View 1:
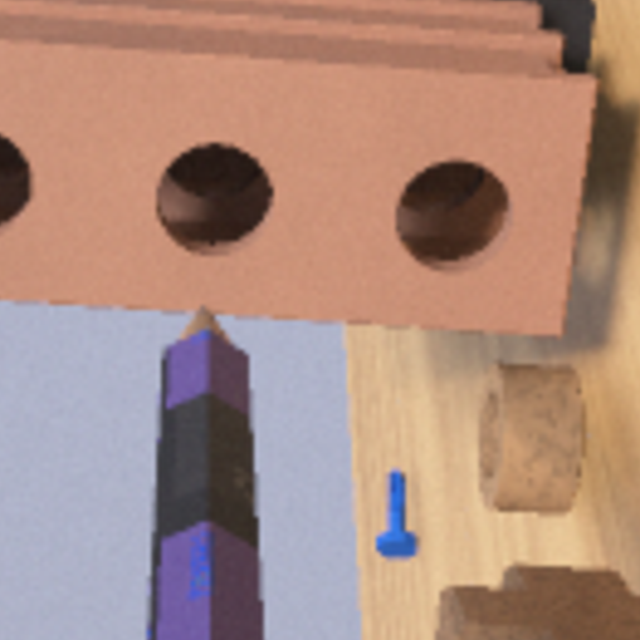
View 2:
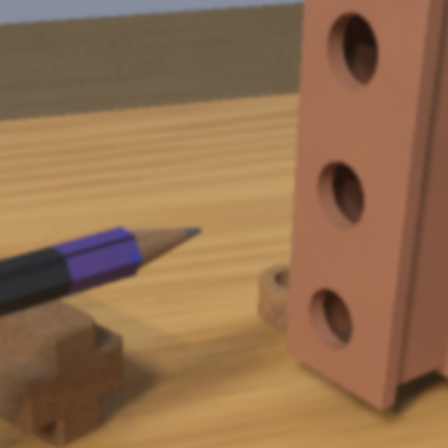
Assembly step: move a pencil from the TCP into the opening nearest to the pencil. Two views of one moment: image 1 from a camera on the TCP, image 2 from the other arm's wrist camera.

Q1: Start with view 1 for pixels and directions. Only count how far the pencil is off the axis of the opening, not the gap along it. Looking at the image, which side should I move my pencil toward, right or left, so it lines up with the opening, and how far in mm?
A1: Right, 1 mm
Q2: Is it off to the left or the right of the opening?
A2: left
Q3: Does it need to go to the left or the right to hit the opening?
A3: right
